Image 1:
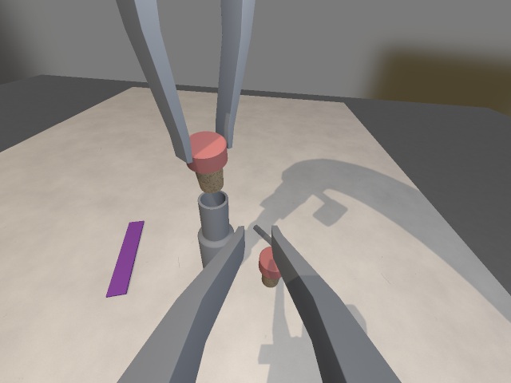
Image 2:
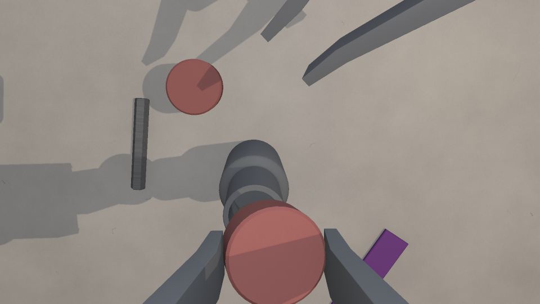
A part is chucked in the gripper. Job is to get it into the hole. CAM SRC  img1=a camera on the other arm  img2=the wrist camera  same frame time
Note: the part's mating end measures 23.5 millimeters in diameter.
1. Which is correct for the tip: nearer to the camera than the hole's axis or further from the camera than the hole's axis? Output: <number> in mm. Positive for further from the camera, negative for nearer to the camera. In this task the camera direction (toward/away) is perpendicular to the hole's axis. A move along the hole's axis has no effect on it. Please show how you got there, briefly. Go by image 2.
Image 2: tip at (254, 228), hole at (254, 216)
Image 1: tip at (211, 184), hole at (213, 198)
Let g be the gap along the axis, d the offset away from image 2's camera, and s the offset to the right in image 2
s ≈ 0.0 mm
In image 2 it looks 4.9 mm out along the axis: 0.29 g + 0.96 d = 4.9
In image 1 it looks 12.8 mm out along the axis: 0.76 g + 0.53 d - 0.37 s = 12.8
Solving: g = 16.8 mm, d = 0.0 mm
So: 0.0
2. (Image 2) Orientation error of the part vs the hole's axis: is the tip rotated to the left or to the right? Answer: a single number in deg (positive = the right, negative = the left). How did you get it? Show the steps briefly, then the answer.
Tip at (254, 228)
30 mm back along its center line: (268, 246)
If it were straight, that would be at (255, 255)
The difference has a component of 13.1 px to the right
At about 2.86 px/mm, that's 13.1 / 2.86 = 4.6 mm
Its back end leans asin(4.6 / 30) = 9° that way, so its tip points to the left
So: -9
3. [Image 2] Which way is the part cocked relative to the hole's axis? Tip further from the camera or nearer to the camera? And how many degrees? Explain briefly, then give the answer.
Tip at (254, 228)
30 mm back along its center line: (268, 246)
If it were straight, that would be at (255, 255)
The difference has a component of 8.7 px nearer to the camera
At about 2.73 px/mm, that's 8.7 / 2.73 = 3.2 mm
Its back end leans asin(3.2 / 30) = 6° that way, so its tip points further from the camera
So: 6° further
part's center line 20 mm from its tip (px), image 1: (208, 168)
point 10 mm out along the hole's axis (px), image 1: (212, 190)
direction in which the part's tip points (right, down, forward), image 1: [-0.03, 0.66, 0.75]
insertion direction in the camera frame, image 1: [-0.06, 0.78, 0.62]
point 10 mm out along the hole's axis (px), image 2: (254, 223)
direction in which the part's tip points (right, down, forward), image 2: [-0.19, -0.04, 0.98]
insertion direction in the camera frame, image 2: [-0.04, -0.15, 0.99]
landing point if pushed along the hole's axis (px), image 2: (254, 216)
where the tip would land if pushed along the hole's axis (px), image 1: (213, 198)
